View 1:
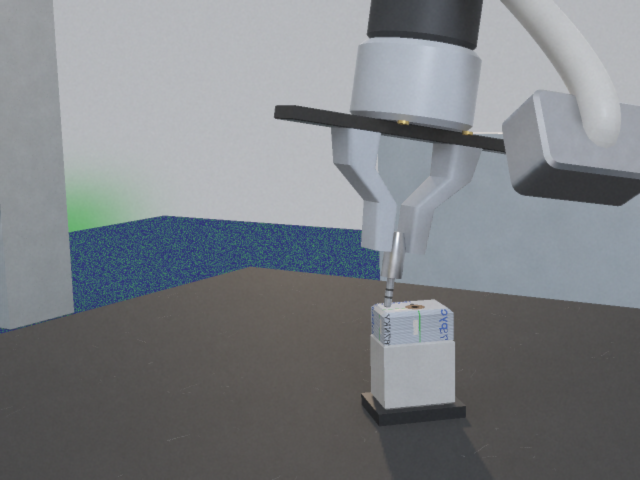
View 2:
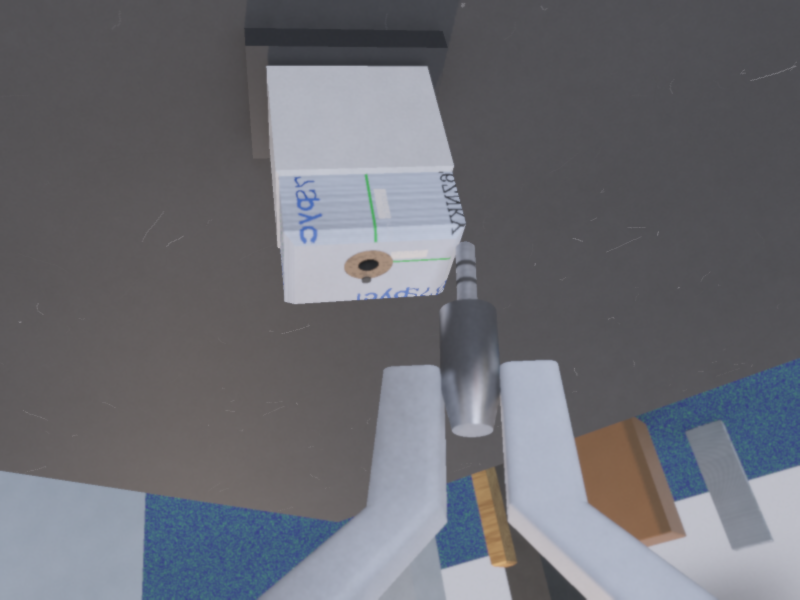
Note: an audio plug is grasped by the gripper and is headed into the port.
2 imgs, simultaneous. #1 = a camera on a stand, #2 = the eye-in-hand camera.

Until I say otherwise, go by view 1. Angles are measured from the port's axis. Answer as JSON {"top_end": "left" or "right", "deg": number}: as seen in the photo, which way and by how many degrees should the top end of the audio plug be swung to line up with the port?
{"top_end": "left", "deg": 8.4}
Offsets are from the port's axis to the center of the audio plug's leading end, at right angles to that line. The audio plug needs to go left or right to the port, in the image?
Right
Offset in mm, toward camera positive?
13.7 mm
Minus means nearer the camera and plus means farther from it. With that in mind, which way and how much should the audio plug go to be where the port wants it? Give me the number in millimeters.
+13.7 mm
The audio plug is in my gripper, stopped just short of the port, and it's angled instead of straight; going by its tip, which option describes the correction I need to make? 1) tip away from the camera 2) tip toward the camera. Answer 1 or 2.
1
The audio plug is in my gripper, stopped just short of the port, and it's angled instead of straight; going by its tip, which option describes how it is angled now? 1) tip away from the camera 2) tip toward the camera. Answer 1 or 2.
2
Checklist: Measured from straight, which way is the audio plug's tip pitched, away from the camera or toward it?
The tip is pitched 5.5° toward the camera.
